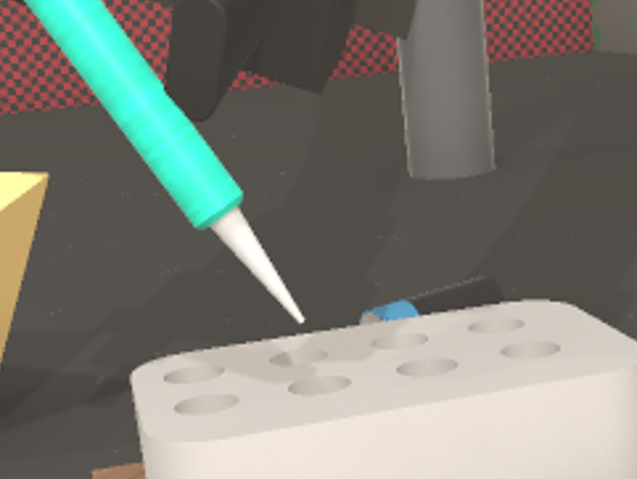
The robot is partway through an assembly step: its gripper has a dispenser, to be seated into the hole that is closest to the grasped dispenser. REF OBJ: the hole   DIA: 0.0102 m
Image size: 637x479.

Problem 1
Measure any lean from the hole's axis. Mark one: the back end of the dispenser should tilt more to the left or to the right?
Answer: right
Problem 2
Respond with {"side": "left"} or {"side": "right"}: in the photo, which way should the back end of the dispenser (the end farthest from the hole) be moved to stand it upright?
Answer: {"side": "right"}
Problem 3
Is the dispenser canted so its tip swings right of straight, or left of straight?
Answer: Right
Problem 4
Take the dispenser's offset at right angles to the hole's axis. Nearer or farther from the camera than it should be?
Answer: nearer
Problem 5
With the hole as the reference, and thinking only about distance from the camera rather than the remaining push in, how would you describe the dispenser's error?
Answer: Closer to the camera than the target
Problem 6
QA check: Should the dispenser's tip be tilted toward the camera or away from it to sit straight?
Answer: The tip should be tilted 7.5° away from the camera.
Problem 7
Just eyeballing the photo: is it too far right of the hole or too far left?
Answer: It's too far left.
